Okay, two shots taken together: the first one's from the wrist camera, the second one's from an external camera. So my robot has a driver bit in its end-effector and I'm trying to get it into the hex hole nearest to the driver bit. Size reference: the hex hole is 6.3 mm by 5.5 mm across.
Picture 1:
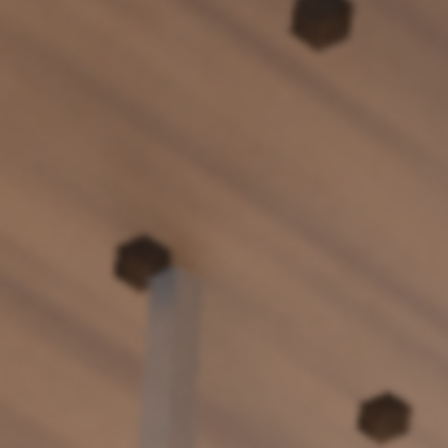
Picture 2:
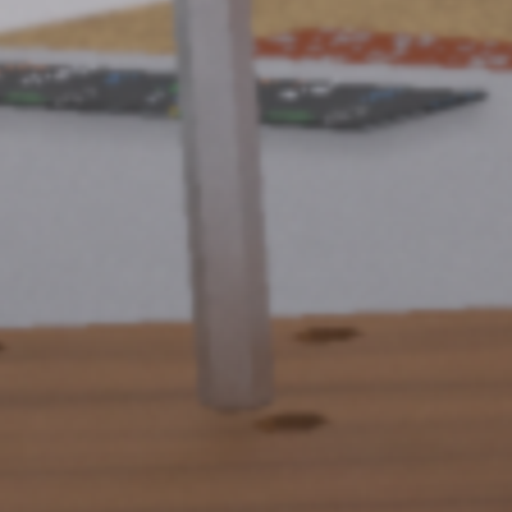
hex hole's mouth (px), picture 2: [290, 422]

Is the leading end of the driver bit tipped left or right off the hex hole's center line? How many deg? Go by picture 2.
left, 1°

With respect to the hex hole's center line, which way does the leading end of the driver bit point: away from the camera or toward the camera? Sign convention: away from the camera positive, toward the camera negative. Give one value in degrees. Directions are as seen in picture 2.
-1
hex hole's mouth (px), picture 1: [142, 263]
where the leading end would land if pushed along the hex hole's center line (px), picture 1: [175, 284]
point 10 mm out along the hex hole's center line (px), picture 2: [280, 287]
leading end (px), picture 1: [175, 291]
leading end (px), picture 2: [237, 405]

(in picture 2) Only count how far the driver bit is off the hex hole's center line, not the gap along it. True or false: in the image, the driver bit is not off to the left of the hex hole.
False

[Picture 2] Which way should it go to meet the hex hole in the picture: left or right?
Right
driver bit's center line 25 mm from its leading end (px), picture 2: [215, 64]

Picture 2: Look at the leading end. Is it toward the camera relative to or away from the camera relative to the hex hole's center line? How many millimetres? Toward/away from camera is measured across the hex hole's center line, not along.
away, 0.4 mm

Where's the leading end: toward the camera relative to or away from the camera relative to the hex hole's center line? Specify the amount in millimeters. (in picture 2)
away, 0.4 mm
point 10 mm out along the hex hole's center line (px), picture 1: [140, 314]
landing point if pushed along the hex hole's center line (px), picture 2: [238, 424]
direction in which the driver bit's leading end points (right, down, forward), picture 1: [0.02, -0.66, 0.75]
